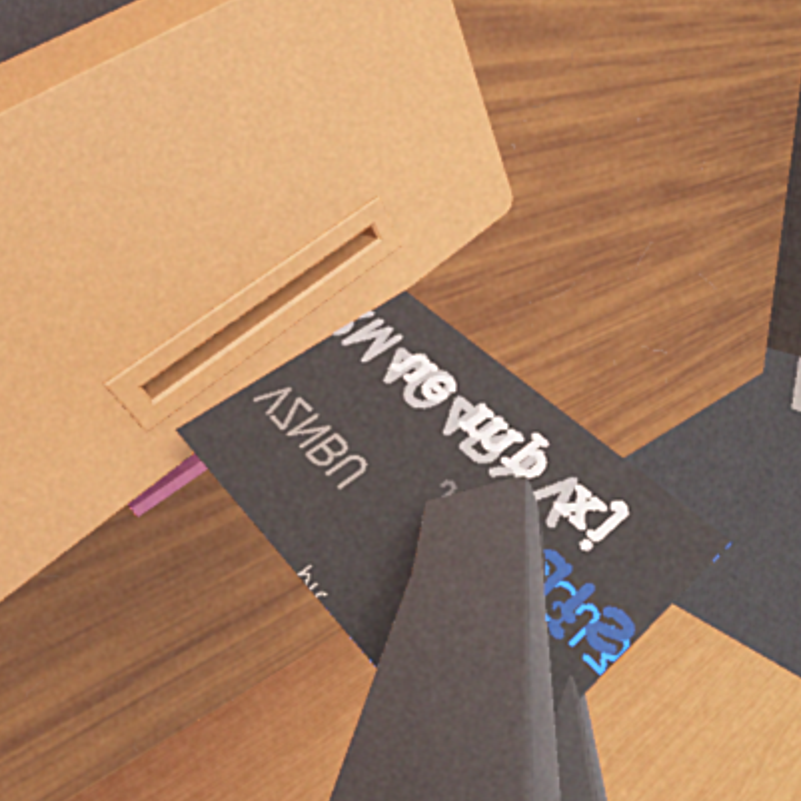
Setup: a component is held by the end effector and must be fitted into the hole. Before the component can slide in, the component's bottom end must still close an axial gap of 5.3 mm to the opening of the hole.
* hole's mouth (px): (270, 307)
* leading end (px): (298, 355)
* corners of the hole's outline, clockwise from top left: (142, 388), (373, 226), (379, 239), (153, 401)
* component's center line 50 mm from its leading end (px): (461, 507)
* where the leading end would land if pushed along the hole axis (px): (285, 348)
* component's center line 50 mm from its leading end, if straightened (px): (457, 438)
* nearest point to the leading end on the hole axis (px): (283, 313)

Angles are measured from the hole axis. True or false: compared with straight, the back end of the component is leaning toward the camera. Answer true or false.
false

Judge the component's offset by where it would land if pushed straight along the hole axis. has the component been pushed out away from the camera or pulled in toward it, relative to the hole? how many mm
pushed out away from the camera, 7 mm

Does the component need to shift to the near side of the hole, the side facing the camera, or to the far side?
near

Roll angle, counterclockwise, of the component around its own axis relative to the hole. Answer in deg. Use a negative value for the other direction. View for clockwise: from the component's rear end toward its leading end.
-3.9

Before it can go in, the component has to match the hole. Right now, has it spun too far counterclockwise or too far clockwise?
clockwise

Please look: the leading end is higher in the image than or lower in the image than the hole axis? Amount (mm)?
lower, 6 mm

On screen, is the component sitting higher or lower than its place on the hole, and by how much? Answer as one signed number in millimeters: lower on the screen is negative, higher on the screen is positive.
-6 mm

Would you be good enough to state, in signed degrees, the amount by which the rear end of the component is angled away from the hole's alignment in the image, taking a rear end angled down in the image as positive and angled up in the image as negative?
+12.1°
